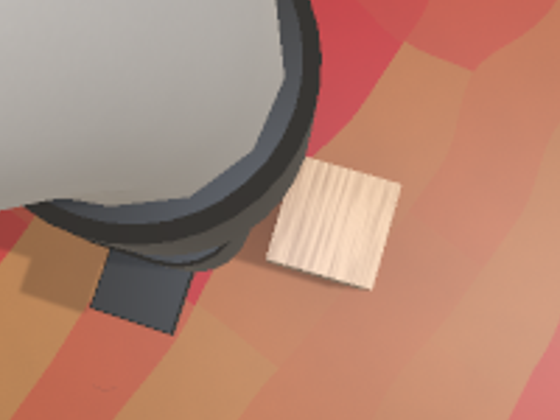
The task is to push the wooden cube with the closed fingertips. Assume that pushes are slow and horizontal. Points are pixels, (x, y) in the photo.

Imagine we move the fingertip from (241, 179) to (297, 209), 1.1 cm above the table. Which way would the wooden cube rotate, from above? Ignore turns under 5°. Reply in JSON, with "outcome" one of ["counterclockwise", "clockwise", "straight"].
{"outcome": "straight"}
